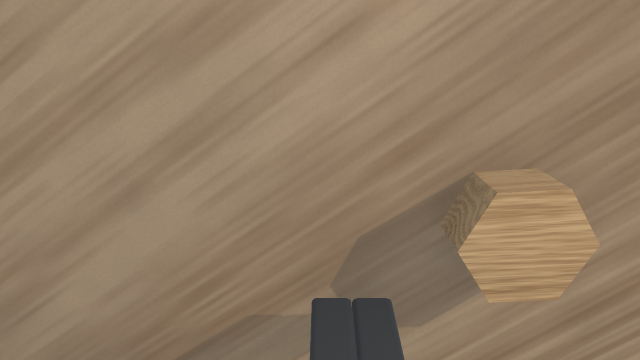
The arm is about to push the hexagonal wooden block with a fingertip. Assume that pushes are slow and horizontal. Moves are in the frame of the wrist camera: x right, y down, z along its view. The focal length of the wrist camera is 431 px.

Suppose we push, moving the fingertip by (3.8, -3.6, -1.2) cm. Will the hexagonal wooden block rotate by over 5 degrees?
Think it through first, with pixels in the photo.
The push goes from (351, 312) to (476, 210).
In the photo, it goes mostly right.
The center of mass is at (514, 233).
The push's line passes above the center of mass.
Pushing right, above the center of mass, turns it clockwise.
Answer: Yes.

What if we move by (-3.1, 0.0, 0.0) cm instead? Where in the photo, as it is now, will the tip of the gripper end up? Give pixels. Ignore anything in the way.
(258, 312)

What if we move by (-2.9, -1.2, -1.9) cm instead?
(256, 291)

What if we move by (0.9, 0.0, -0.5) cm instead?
(378, 317)

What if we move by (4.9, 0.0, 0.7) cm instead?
(489, 306)
